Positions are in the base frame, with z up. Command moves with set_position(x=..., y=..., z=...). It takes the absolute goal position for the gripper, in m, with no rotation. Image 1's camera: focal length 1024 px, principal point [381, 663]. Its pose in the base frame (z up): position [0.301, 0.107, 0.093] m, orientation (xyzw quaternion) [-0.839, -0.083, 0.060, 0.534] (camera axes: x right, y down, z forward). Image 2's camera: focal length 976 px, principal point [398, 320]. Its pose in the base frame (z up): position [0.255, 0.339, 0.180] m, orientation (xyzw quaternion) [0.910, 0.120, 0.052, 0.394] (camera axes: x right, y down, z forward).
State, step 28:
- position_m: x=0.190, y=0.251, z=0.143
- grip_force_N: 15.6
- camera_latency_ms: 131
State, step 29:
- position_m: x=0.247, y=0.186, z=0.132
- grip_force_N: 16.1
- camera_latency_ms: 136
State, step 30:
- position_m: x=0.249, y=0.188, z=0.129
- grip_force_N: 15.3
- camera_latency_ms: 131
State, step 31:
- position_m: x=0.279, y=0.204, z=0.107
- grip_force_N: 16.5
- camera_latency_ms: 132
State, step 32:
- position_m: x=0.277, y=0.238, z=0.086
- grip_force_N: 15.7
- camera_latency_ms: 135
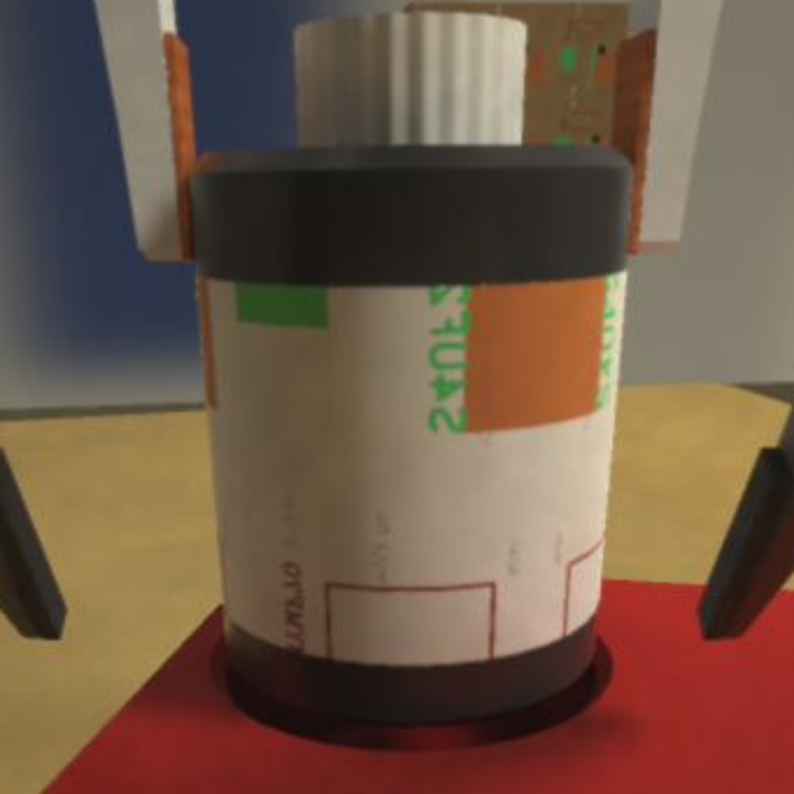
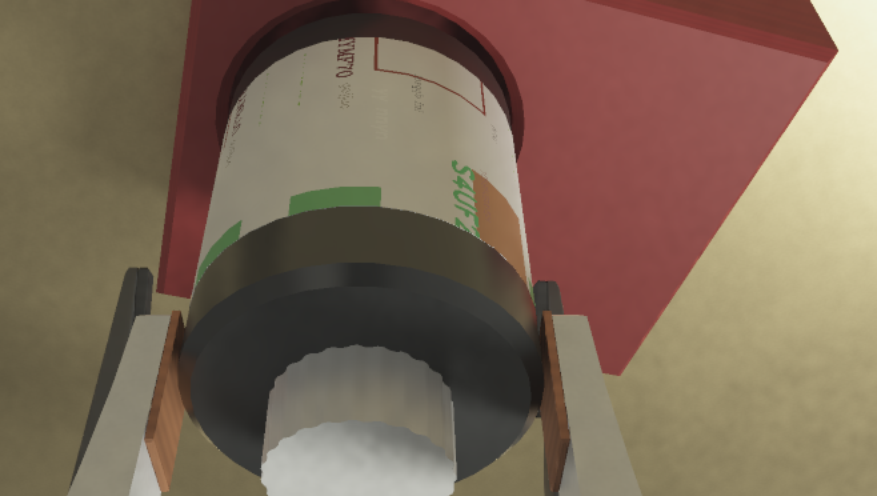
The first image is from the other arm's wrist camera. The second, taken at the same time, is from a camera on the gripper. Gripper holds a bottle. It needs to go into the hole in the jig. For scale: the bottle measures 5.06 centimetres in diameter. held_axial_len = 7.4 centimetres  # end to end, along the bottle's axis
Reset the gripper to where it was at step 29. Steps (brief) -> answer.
Now at x=0.277, y=0.238, z=0.086
Move by x=-0.030, y=-0.052, z=0.046
x: 0.277 - 0.030 = 0.247
y: 0.238 - 0.052 = 0.186
z: 0.086 + 0.046 = 0.132
So: set_position(x=0.247, y=0.186, z=0.132)
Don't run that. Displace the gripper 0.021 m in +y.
set_position(x=0.277, y=0.259, z=0.086)
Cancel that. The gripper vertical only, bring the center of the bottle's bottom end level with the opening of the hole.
set_position(x=0.277, y=0.238, z=0.086)
